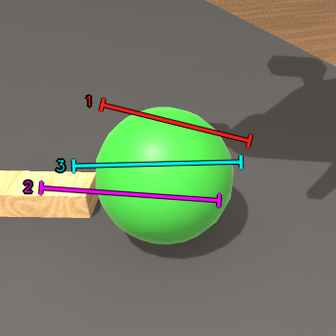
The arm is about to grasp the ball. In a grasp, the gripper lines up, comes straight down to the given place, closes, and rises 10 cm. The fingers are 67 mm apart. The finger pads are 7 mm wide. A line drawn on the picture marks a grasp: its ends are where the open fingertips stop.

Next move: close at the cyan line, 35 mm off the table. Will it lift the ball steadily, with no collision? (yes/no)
yes
